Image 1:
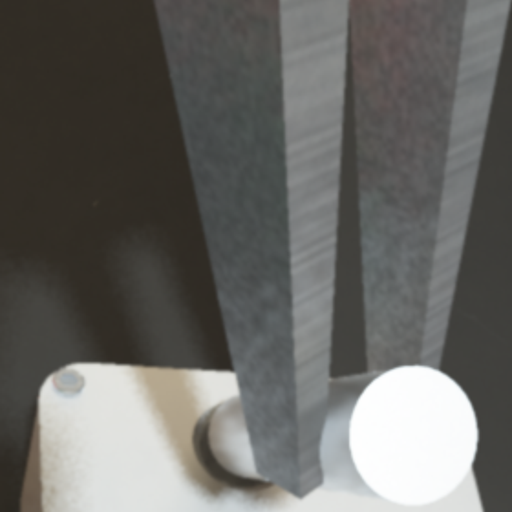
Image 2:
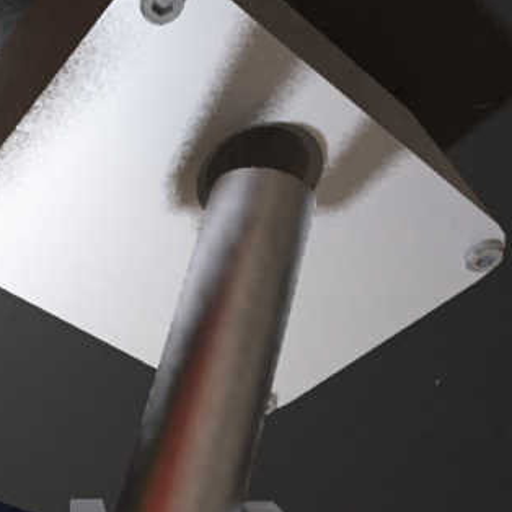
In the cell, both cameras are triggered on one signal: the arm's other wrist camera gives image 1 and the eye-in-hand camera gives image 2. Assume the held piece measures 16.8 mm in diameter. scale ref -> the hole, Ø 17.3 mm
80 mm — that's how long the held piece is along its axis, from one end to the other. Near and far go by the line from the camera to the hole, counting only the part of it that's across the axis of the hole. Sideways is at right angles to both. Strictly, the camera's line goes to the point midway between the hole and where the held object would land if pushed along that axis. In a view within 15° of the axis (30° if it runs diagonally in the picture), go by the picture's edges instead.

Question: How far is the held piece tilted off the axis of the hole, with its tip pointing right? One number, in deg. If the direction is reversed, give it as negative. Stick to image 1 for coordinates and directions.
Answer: -13

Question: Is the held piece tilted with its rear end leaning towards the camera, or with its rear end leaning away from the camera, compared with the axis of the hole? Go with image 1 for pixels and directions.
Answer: Towards

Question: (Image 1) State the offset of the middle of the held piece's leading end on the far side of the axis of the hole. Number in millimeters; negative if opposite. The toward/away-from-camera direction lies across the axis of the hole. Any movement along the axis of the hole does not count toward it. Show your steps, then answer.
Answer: Image 1: tip at (250, 434), hole at (243, 445)
Image 2: tip at (262, 199), hole at (258, 177)
Let g be the gap along the axis, d the offset away from image 1's camera, and s the offset to the right in image 1
s ≈ 0.3 mm
In image 1 it looks 2.5 mm out along the axis: 0.56 g + 0.83 d = 2.5
In image 2 it looks -0.8 mm across the axis (right is positive): 0.99 d - 0.12 s = -0.8
Solving: g = 5.6 mm, d = -0.8 mm
So: -0.8
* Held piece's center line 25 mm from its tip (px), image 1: (286, 435)
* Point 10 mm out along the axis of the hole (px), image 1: (256, 419)
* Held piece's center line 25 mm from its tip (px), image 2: (226, 332)
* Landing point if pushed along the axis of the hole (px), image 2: (254, 180)
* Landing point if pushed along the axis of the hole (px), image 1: (243, 448)

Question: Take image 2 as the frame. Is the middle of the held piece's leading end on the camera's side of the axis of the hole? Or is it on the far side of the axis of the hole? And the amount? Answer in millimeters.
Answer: 0.2 mm to the far side

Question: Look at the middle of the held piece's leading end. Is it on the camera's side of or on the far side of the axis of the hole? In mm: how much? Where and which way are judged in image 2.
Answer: 0.2 mm to the far side

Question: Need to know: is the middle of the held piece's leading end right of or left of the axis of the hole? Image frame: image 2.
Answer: Left

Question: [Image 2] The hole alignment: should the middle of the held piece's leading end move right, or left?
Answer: Right
